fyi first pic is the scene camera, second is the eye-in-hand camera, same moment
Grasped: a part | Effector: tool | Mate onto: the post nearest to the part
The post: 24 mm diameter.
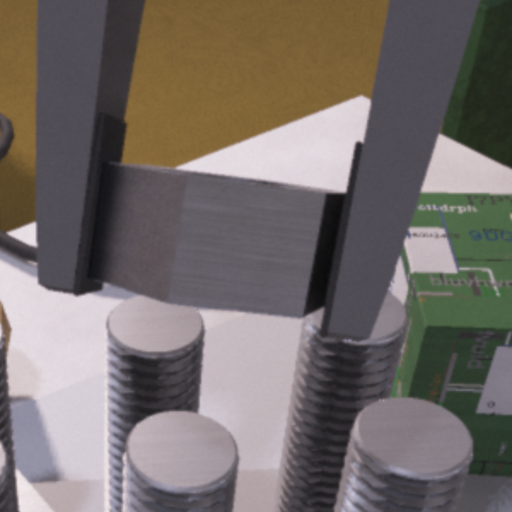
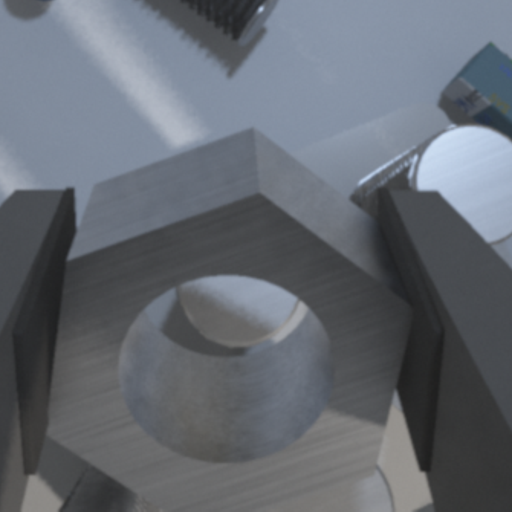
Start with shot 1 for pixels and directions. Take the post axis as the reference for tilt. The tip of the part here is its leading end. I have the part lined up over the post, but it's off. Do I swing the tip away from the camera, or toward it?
Away from the camera.

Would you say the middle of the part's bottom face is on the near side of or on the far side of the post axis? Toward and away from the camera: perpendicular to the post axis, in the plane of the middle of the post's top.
near side

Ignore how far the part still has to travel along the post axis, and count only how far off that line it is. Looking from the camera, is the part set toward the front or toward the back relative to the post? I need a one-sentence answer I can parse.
It is set toward the front.

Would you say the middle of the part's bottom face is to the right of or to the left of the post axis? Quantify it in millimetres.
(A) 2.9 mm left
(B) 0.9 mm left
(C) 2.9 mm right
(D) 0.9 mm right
C

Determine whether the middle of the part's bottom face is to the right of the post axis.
yes

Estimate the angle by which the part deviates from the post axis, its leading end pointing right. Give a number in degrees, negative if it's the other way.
-5

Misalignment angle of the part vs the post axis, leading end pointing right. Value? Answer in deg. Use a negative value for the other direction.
-5
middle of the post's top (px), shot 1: [181, 447]
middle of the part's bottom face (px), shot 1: [208, 292]
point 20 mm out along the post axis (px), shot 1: [186, 374]
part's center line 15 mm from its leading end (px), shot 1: [222, 208]
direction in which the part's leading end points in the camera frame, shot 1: [-0.12, 0.97, 0.22]
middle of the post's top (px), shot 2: [240, 279]
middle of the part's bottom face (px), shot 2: [226, 278]
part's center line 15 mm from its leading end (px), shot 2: [226, 344]
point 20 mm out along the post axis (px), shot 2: [243, 279]
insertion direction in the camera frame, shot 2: [-0.03, 0.25, 0.97]
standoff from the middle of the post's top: 40.8 mm
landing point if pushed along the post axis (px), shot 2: [223, 277]
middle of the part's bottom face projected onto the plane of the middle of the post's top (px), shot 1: [195, 451]

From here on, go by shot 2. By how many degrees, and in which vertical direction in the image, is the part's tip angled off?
30° up
